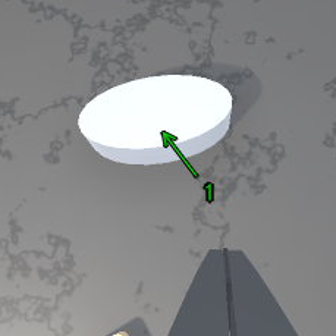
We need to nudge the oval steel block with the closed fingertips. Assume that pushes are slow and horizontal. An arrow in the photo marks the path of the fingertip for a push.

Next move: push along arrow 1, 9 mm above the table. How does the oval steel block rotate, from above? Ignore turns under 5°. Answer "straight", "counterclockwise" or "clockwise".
straight
